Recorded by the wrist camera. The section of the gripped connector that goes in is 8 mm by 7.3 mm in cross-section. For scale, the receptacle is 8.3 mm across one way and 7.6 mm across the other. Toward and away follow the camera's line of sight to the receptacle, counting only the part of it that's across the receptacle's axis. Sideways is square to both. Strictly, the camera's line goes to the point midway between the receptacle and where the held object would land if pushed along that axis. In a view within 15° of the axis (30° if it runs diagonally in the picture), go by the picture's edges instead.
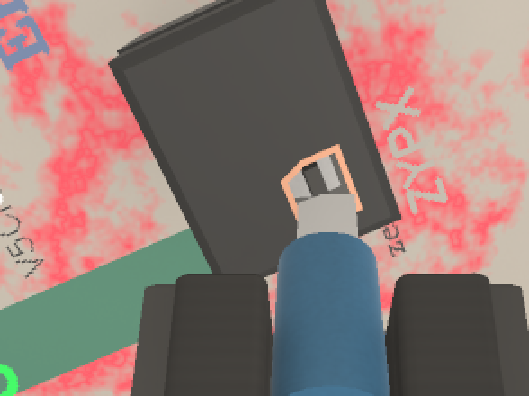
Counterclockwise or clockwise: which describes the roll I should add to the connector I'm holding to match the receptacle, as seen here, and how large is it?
Counterclockwise, 20.4°.

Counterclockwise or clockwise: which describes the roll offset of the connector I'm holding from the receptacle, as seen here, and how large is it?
Clockwise, 20.4°.

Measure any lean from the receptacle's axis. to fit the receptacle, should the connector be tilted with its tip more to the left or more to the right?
left

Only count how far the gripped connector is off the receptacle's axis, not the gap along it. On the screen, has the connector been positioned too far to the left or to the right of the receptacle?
It has been positioned too far to the left.

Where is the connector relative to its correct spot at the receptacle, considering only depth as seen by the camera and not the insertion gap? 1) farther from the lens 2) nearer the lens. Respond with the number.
1

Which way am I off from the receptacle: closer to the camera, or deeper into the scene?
Deeper into the scene.

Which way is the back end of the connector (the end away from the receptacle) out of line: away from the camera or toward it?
Away from the camera

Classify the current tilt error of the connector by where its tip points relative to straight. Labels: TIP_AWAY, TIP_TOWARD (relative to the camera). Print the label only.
TIP_TOWARD

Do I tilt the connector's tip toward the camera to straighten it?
No.
